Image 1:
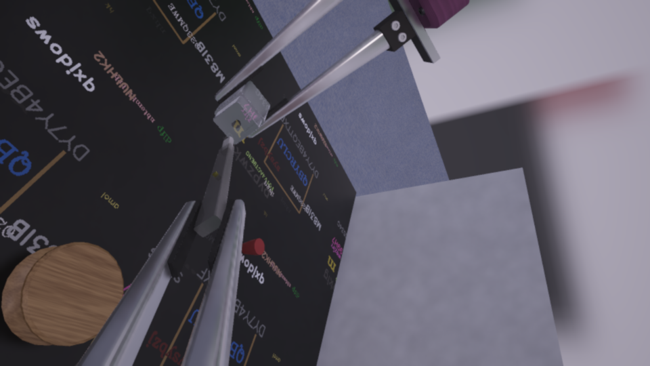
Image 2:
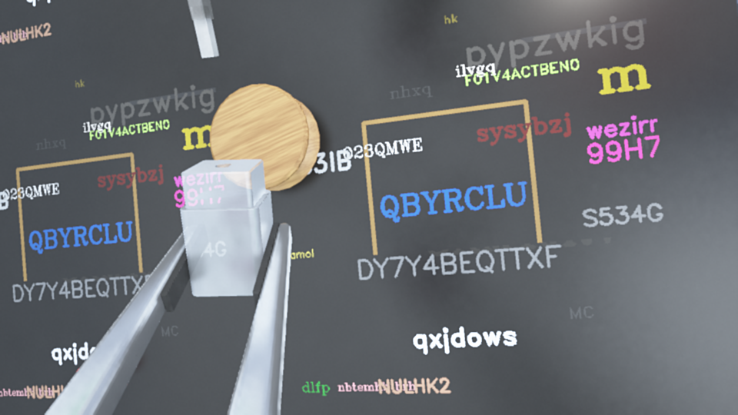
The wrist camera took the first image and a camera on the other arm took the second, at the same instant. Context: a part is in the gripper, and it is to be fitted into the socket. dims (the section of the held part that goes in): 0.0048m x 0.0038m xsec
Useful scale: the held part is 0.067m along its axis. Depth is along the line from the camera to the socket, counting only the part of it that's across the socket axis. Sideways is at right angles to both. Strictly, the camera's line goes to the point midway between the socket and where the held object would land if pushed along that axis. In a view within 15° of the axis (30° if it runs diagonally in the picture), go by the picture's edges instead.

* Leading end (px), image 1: [228, 140]
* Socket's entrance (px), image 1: [236, 123]
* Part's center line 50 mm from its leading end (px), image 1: [215, 198]
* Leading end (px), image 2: [211, 56]
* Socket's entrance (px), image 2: [224, 165]
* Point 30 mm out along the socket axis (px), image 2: [212, 56]
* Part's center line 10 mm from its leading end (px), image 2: [202, 15]
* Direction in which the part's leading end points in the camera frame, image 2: [0.10, 0.93, 0.36]
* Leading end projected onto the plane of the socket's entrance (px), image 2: [223, 168]
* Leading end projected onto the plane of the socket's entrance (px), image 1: [240, 118]
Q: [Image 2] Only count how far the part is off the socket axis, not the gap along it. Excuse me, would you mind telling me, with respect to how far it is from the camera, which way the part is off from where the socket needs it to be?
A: Too near the camera
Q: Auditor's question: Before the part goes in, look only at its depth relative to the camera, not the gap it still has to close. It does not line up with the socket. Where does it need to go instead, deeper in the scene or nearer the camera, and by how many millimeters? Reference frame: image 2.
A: Deeper in the scene, 4 mm
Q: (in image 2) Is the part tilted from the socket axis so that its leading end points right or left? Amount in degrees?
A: Right, 6 degrees
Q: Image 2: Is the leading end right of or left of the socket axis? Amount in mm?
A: 0 mm
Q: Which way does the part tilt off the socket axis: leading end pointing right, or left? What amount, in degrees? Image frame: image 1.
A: Left, 6 degrees
